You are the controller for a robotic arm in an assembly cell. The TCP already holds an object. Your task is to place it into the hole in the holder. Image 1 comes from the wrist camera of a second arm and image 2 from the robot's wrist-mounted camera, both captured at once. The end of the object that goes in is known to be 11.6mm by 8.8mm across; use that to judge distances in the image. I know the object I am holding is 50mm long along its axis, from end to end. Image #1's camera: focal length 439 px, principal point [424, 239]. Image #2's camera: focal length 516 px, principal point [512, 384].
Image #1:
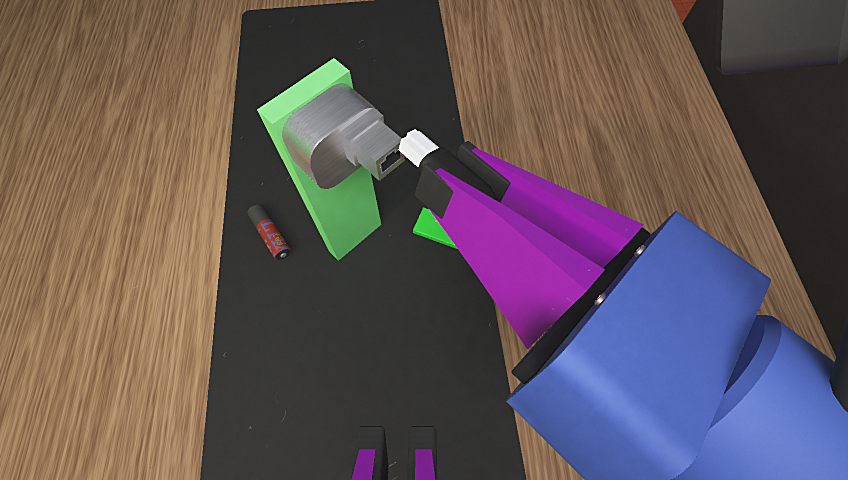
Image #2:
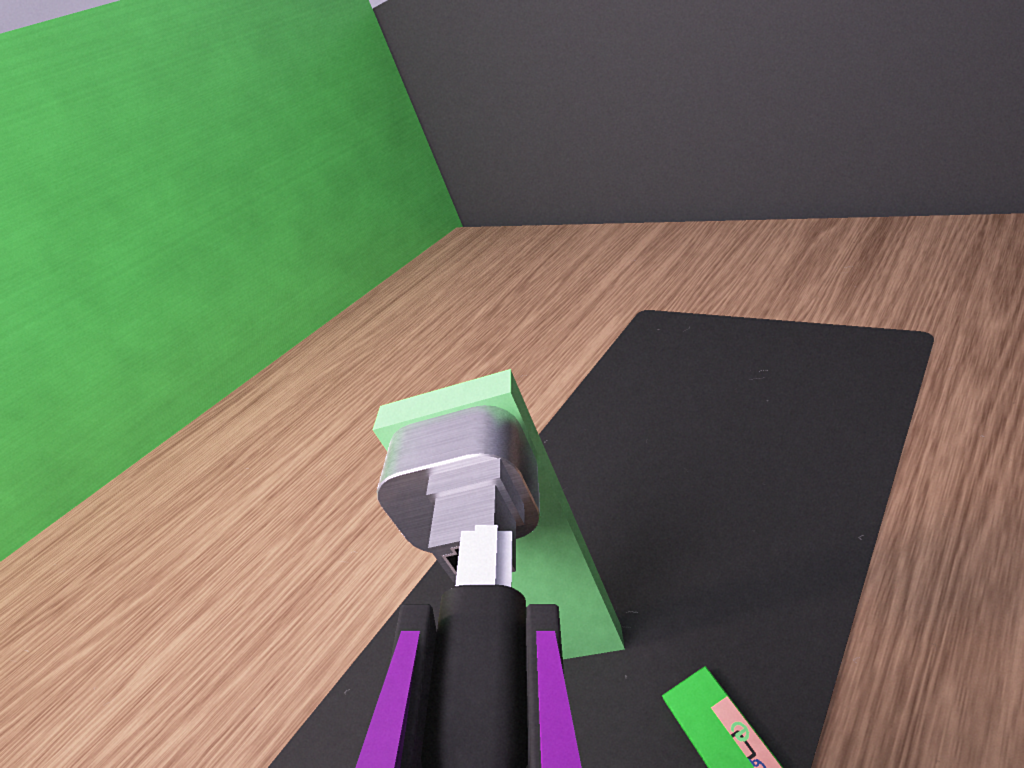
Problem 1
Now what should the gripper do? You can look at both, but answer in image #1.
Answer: Twist the object 19 degrees counterclockwise, as seen from its tail end. Move the object 12.8 mm down in the image and 7.3 mm away from the camera. Then guide it straight in.
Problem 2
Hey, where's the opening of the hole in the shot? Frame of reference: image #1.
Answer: [390, 160]
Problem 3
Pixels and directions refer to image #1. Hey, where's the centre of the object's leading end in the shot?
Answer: [408, 140]
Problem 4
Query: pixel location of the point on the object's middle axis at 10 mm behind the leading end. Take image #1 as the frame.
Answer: [423, 152]
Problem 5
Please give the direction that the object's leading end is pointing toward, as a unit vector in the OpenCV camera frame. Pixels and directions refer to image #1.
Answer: [-0.69, -0.66, 0.30]
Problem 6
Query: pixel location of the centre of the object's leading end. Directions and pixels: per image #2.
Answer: [487, 539]
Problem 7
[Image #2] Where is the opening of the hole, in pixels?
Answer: [473, 560]
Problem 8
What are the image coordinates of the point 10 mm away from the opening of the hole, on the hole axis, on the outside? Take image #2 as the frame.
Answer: [470, 596]
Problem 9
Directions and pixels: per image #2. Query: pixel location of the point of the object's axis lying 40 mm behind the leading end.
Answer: [475, 735]
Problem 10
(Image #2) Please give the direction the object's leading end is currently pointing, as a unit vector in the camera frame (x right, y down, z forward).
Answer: [0.01, -0.61, 0.79]
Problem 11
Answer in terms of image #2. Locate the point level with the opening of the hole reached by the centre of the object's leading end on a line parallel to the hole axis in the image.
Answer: [487, 525]
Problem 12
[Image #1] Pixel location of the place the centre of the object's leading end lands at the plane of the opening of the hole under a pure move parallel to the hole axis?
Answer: [402, 135]
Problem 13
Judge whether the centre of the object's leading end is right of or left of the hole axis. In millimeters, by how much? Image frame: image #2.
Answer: Right, 3.1 mm
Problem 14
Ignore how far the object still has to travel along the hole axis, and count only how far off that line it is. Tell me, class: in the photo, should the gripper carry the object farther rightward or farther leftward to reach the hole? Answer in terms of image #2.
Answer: It should carry it farther leftward.
